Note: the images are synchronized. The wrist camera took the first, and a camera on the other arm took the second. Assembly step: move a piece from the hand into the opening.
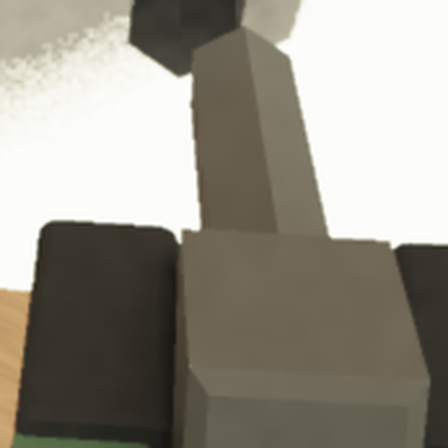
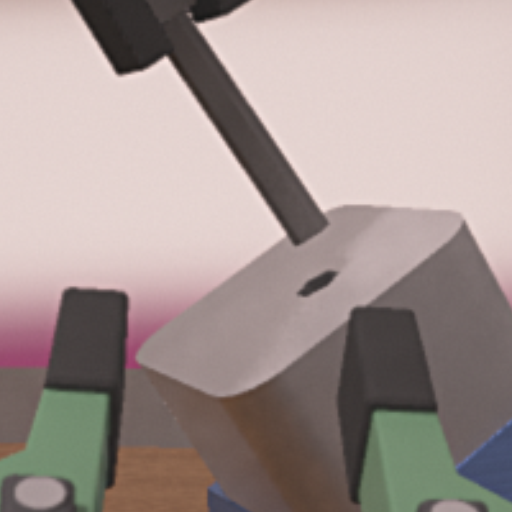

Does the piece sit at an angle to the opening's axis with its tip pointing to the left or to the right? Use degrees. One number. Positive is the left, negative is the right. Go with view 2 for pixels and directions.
-3.0
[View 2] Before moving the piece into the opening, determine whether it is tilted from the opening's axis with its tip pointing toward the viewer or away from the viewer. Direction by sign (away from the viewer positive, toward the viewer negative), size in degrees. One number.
-10.1
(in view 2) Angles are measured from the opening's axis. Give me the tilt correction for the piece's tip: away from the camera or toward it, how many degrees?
Away from the camera, 10.1°
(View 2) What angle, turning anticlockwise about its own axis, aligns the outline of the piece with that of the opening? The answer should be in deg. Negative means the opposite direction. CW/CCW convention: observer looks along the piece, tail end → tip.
-3.3
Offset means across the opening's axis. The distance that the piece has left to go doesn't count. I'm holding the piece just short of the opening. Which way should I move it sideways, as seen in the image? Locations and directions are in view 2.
Left.
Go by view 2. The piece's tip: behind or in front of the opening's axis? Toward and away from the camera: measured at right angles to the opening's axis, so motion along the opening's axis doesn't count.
behind
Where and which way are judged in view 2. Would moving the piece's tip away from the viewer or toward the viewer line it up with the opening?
toward
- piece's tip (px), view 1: (240, 80)
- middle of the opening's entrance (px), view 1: (185, 22)
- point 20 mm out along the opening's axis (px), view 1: (182, 145)
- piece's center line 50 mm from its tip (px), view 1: (277, 329)
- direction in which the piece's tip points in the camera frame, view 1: [-0.03, -0.33, 0.95]
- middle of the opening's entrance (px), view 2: (317, 283)
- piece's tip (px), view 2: (312, 235)
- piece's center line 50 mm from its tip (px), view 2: (167, 20)
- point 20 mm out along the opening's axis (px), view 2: (266, 197)
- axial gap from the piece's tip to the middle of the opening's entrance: 8.5 mm
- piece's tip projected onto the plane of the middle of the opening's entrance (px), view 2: (333, 271)
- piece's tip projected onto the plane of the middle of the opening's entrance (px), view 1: (239, 30)
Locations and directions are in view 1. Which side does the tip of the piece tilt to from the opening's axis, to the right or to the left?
left
